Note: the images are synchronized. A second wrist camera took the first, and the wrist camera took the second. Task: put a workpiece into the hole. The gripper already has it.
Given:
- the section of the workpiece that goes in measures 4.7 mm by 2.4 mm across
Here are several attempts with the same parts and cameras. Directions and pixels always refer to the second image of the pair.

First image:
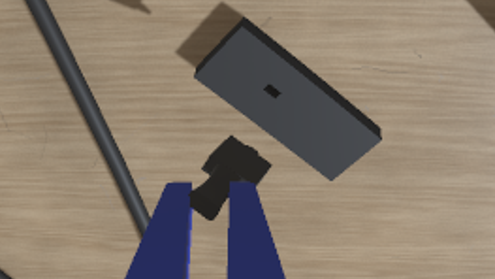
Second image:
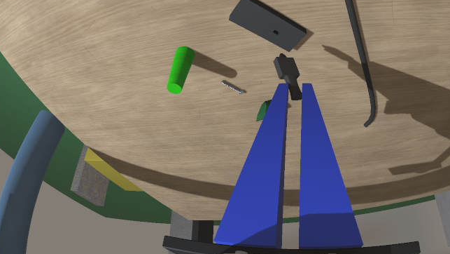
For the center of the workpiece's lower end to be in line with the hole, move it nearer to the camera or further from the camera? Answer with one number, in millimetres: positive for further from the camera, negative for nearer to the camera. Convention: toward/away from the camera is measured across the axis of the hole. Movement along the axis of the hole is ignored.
+2.3

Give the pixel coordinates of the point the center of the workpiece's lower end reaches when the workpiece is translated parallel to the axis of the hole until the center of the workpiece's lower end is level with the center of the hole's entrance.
(280, 30)

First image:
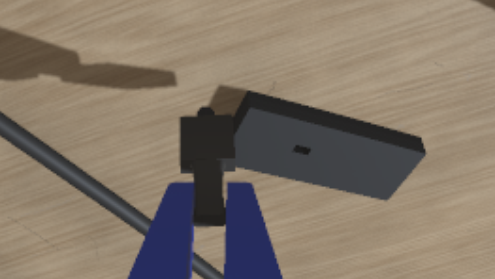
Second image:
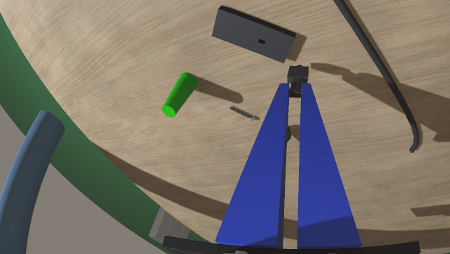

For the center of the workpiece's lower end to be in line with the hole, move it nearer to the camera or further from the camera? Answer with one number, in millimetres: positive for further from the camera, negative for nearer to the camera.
-9.6

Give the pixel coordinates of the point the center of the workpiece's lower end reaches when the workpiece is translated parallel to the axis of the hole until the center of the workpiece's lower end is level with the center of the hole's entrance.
(299, 65)

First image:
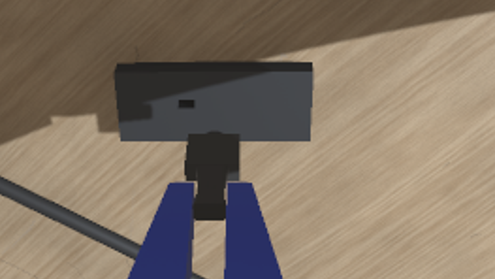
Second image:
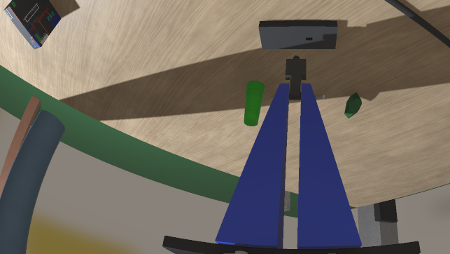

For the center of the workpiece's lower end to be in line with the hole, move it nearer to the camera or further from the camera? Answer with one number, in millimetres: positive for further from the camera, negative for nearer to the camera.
-0.6

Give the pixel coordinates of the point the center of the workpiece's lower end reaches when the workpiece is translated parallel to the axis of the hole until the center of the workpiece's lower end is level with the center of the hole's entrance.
(297, 39)

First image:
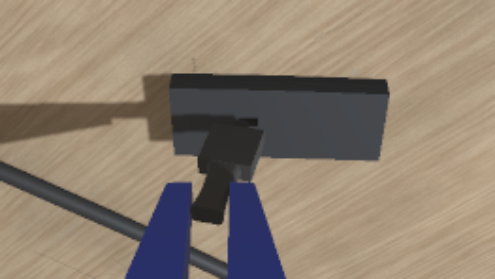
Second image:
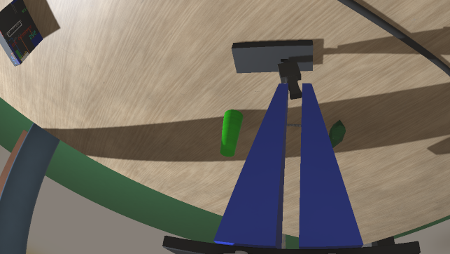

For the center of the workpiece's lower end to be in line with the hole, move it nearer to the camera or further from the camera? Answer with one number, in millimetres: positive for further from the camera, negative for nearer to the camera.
0.0

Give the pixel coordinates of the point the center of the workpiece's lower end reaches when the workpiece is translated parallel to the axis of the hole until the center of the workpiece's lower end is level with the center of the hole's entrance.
(285, 60)

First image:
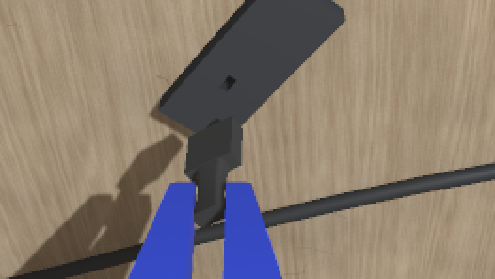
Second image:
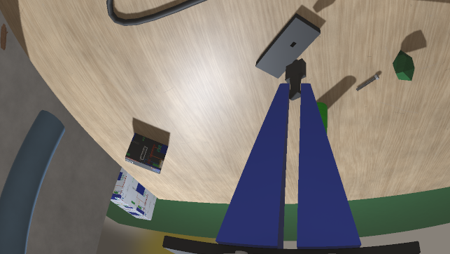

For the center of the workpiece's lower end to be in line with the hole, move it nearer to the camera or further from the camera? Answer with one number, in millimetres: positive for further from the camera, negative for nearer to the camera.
-0.5

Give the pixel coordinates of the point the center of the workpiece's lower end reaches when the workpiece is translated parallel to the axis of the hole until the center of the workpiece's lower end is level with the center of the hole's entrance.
(296, 45)
